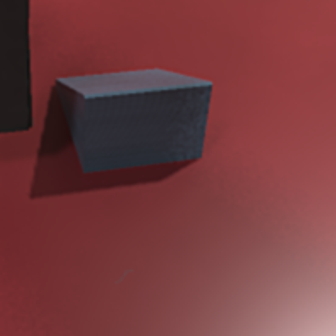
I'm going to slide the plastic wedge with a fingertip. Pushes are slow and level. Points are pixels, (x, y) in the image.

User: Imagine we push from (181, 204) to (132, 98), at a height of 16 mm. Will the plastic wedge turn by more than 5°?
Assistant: No.
